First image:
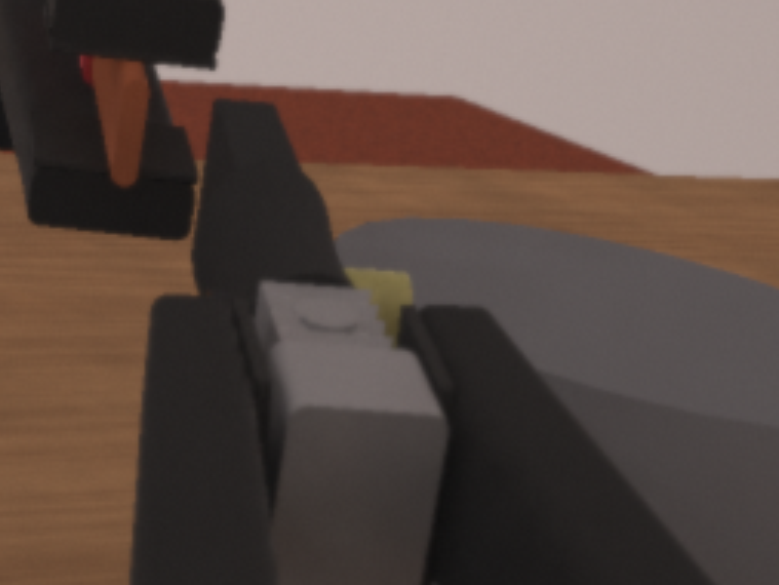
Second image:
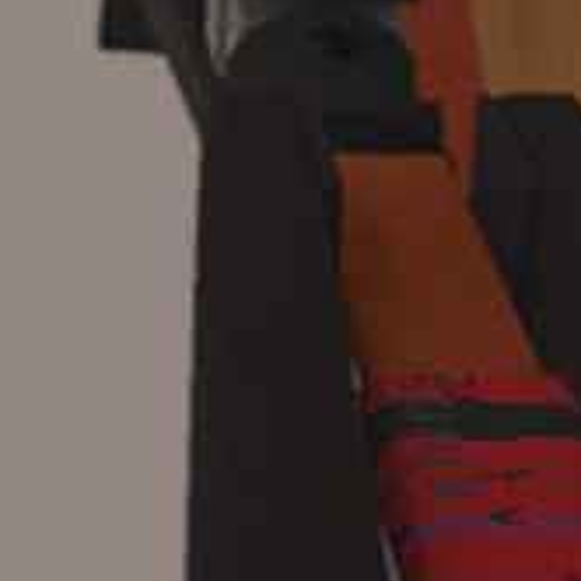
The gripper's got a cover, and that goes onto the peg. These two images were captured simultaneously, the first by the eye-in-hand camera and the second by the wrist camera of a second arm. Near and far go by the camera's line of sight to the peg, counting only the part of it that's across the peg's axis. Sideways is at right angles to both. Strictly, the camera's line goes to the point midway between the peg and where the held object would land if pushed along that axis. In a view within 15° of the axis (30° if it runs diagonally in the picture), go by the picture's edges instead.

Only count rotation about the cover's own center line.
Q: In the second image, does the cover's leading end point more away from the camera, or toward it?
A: toward
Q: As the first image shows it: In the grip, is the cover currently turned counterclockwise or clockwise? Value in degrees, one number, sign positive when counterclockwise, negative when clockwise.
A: -3
